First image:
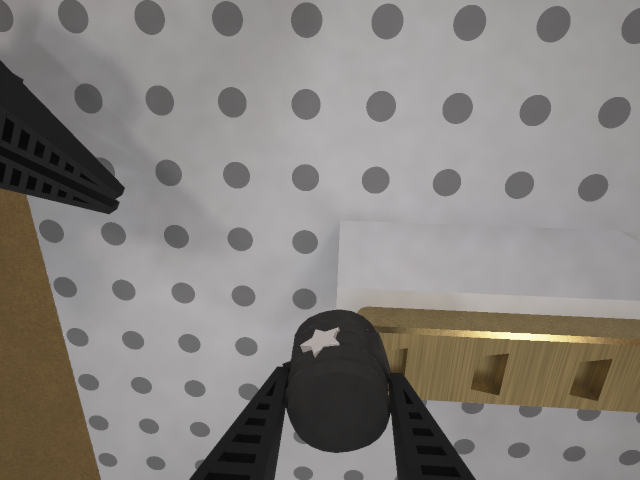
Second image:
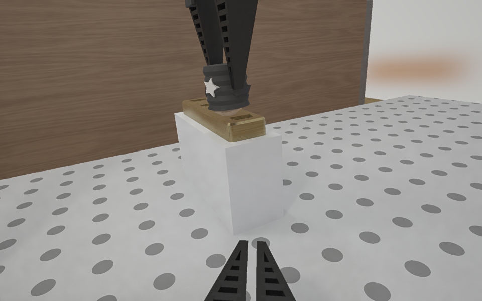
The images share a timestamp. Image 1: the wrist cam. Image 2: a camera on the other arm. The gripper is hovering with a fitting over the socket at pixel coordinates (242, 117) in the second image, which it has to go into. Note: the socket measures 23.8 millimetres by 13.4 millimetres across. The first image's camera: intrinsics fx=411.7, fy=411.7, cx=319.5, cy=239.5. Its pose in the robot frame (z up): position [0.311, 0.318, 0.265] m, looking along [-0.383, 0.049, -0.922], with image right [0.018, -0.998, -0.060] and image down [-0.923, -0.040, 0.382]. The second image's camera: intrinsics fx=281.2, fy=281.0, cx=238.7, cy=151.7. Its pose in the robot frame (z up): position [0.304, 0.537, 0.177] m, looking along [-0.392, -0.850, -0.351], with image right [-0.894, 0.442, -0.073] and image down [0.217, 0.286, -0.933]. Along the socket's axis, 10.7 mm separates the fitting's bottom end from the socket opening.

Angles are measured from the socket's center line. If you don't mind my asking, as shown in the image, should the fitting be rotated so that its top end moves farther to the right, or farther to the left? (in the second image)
Its top end should move 2.1° farther to the right.
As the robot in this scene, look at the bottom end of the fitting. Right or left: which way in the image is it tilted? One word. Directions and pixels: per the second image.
right
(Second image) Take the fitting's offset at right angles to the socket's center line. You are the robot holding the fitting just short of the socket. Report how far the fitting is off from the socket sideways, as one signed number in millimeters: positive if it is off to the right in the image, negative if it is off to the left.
-11 mm
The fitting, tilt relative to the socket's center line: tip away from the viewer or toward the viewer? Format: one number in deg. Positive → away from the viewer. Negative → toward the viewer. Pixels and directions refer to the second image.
-0.6
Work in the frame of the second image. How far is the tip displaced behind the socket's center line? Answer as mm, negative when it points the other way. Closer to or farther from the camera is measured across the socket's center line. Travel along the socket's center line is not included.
-32
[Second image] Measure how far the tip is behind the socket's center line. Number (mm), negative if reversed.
-32
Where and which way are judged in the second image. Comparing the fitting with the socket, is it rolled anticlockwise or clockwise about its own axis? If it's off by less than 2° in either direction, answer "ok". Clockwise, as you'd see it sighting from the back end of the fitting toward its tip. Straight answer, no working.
Anticlockwise
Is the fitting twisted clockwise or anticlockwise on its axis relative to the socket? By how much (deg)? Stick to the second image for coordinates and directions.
20.3° anticlockwise
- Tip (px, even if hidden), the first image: [337, 337]
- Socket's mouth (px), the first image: [390, 368]
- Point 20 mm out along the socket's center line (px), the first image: [395, 401]
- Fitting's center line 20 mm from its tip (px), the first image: [337, 368]
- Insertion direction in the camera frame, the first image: [0.06, -0.38, 0.92]
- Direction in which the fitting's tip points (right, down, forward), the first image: [0.04, -0.36, 0.93]
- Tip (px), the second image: [230, 114]
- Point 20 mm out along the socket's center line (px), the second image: [240, 96]
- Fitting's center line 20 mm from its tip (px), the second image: [227, 91]
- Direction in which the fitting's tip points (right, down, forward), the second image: [0.11, 0.93, 0.34]
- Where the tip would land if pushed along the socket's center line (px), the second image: [231, 126]
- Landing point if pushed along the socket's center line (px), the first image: [337, 323]
